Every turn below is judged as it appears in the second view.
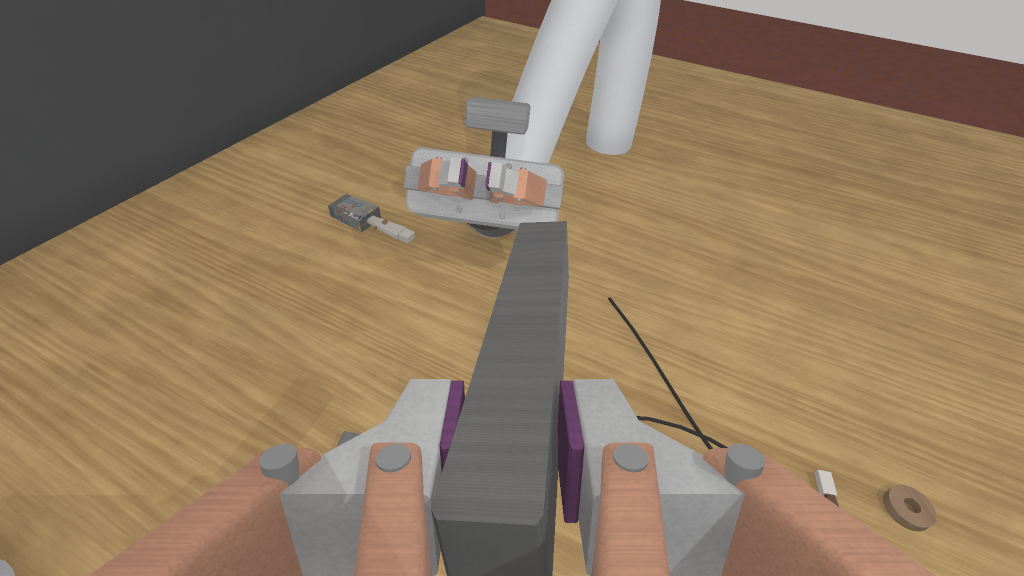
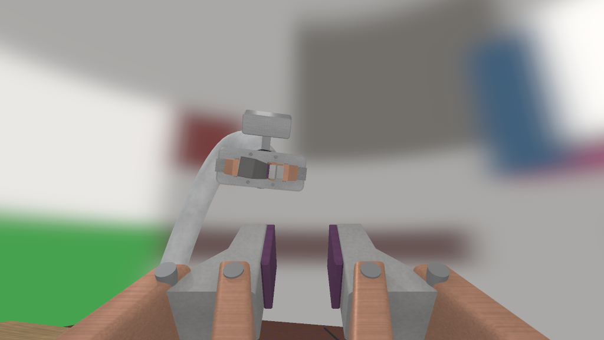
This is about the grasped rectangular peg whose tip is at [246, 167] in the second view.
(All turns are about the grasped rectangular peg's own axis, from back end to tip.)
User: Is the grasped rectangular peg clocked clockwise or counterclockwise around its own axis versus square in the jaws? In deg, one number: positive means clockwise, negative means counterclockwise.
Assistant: 5
